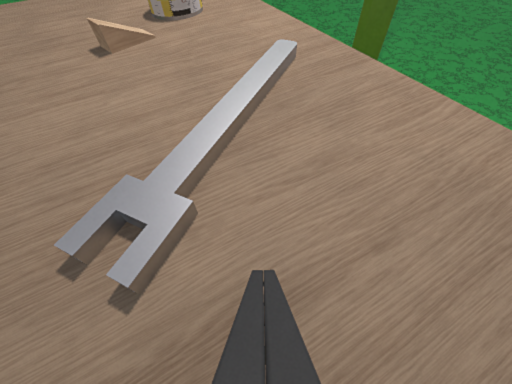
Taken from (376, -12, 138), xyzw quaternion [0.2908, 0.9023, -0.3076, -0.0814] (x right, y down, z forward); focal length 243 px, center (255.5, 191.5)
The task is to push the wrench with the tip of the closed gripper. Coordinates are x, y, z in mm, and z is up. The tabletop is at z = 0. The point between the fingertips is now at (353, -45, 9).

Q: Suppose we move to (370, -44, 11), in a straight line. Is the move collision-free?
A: Yes

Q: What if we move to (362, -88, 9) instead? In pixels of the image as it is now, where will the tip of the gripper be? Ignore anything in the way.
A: (208, 229)

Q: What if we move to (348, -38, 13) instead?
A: (280, 282)
